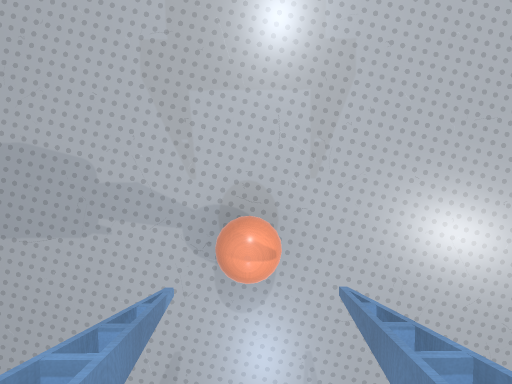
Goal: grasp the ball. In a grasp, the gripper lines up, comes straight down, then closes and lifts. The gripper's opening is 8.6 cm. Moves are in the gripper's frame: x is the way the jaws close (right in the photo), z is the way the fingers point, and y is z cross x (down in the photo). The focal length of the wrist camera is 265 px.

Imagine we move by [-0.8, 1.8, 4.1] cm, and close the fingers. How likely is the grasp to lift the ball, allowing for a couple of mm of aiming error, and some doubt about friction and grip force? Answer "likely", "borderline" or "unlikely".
unlikely
